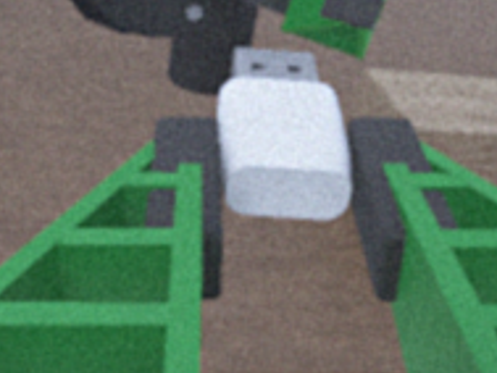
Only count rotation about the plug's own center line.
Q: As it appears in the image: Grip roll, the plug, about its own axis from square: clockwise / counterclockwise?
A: clockwise
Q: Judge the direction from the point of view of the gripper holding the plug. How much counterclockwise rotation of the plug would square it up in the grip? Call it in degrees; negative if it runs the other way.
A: +4
